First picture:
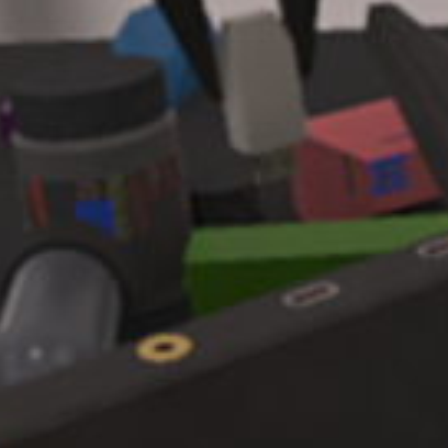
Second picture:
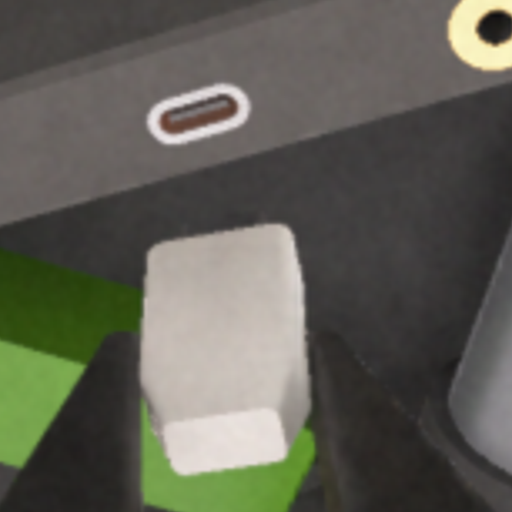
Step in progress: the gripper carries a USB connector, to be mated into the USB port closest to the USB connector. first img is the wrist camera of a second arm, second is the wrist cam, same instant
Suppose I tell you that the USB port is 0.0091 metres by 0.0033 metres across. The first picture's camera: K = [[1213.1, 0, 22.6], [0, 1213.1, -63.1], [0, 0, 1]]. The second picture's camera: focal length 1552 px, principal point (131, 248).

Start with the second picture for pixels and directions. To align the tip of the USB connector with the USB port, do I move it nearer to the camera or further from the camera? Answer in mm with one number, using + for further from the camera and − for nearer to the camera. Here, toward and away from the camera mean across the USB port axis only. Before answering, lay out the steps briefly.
The second picture: tip at (225, 225), USB port at (198, 114)
The first picture: tip at (276, 178), USB port at (311, 294)
Let g be the gap along the axis, d the offset away from the second picture's camera, and s the offset to the right in the second picture
s ≈ 3.6 mm
In the second picture it looks 10.1 mm out along the axis: 0.48 g + 0.88 d - 0.02 s = 10.1
In the first picture it looks 21.2 mm out along the axis: 0.91 g + 0.4 d - 0.07 s = 21.2
Solving: g = 24.3 mm, d = -1.7 mm
Answer: 1.7
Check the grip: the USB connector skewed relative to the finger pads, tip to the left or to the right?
right
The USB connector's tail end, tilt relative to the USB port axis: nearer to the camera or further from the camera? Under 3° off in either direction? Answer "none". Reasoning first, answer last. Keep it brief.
Tip at (225, 225)
30 mm back along its center line: (224, 427)
If it were straight, that would be at (211, 430)
The difference has a component of 4.5 px nearer to the camera
At about 9.83 px/mm, that's 4.5 / 9.83 = 0.5 mm
Its tail end leans asin(0.5 / 30) = 1° that way, so its tip points further from the camera
Answer: none
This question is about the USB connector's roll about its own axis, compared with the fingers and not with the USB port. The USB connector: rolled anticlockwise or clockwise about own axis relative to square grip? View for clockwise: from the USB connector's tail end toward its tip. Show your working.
Across its tip, its midline runs from (182, 232) to (267, 217)
Square in the fingers, that would run from (181, 223) to (268, 226)
So it's rolled about 13° anticlockwise
Answer: anticlockwise
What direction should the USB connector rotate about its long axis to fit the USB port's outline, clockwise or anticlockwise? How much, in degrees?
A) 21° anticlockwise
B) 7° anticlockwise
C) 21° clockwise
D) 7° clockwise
B
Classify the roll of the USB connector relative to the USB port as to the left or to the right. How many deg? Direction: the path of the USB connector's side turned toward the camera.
right, 7°
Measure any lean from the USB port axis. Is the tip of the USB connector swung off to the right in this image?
No.
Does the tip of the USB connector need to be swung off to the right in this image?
Yes.
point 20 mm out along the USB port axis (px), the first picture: (296, 194)
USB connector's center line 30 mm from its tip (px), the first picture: (249, 25)
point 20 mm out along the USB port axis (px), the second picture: (188, 212)
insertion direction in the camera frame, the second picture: [0.09, -0.55, 0.83]
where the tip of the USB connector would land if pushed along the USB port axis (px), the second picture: (233, 104)
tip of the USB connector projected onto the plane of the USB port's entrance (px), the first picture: (294, 300)
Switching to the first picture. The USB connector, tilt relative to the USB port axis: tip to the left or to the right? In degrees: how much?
right, 2°
